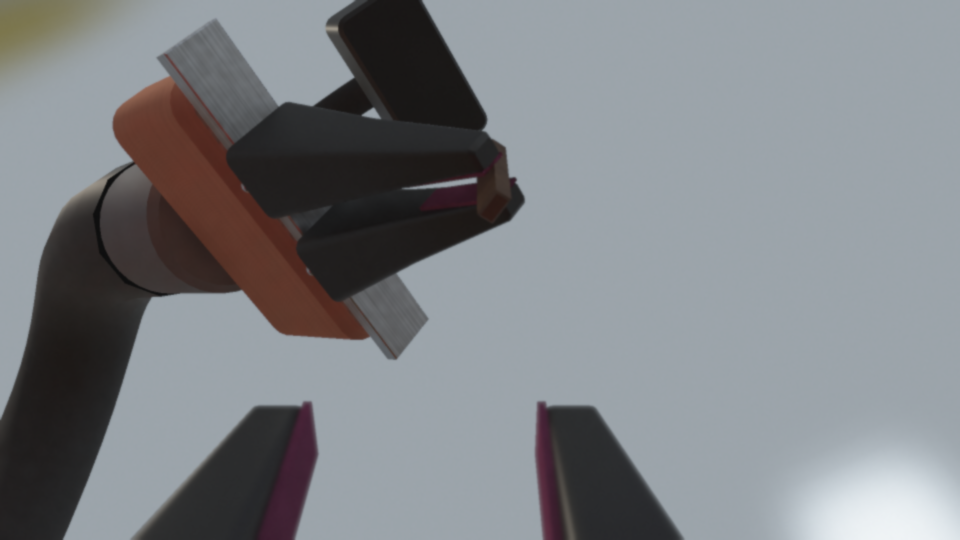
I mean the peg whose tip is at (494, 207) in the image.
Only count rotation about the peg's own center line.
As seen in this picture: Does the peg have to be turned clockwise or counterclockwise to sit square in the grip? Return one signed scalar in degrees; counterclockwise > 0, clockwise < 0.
-27
